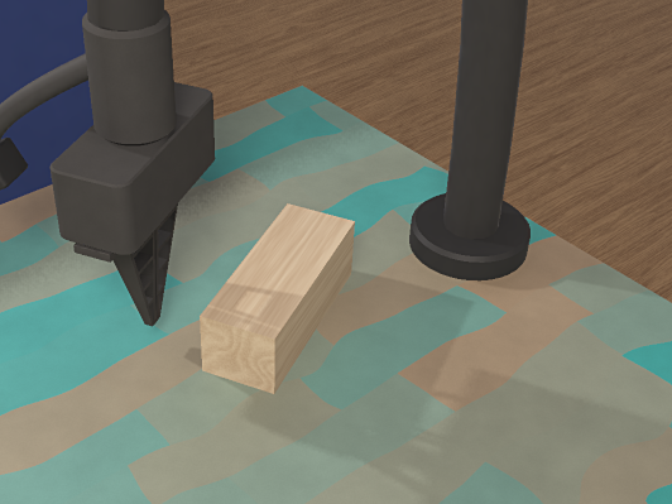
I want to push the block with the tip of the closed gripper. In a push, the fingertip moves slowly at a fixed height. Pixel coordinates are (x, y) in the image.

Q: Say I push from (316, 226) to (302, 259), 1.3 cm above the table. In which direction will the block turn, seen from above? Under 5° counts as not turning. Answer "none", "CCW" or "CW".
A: none
